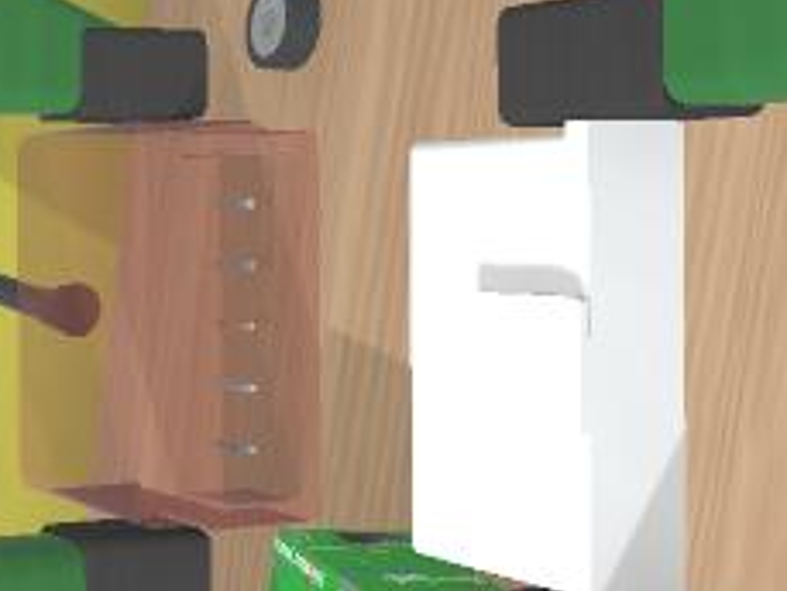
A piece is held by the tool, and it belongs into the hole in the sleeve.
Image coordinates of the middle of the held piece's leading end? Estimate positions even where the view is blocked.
[450, 346]

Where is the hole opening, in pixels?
[261, 327]

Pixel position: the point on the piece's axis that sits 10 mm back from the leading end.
[548, 356]

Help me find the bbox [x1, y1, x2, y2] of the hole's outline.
[219, 152, 302, 506]

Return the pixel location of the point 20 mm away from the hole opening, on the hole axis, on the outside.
[410, 342]

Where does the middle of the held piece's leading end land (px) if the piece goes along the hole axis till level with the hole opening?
[261, 327]

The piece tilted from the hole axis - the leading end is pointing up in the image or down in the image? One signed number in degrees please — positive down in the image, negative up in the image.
0

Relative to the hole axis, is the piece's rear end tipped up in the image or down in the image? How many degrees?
0°

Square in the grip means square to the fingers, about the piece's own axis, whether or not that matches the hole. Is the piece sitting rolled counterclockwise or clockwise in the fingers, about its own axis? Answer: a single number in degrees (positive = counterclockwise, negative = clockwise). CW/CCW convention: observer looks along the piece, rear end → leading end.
0

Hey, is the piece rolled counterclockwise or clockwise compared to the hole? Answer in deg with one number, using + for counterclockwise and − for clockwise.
0

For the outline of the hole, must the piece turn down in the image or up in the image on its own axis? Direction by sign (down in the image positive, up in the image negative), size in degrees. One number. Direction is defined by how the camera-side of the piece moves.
0
